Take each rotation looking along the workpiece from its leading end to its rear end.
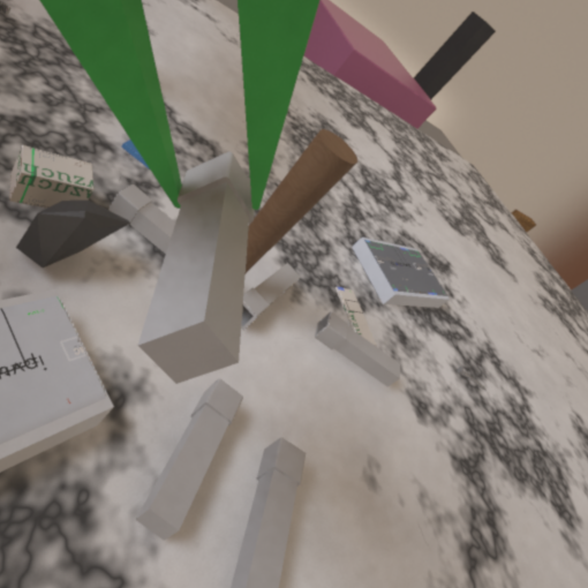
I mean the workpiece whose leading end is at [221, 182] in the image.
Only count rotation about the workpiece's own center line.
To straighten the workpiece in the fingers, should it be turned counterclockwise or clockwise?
counterclockwise
